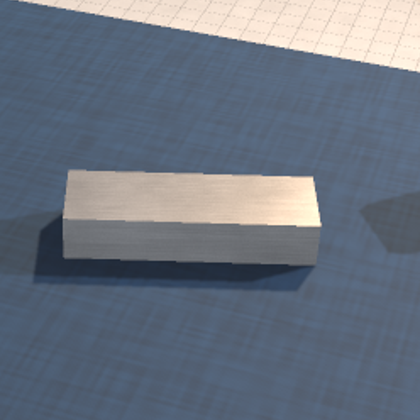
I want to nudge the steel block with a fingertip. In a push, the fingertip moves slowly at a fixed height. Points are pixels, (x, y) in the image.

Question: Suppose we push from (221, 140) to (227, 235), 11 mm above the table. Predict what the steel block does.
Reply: It slides, and turns clockwise by about 40° (seen from above).
